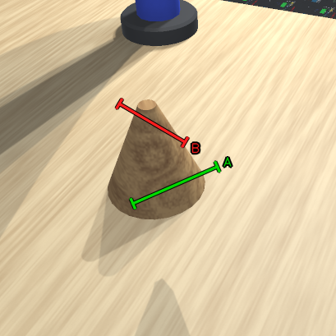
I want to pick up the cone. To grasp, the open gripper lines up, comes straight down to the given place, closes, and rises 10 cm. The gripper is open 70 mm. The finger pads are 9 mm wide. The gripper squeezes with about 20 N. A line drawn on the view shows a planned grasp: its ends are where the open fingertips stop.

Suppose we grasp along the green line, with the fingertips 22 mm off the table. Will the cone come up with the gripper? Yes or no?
No
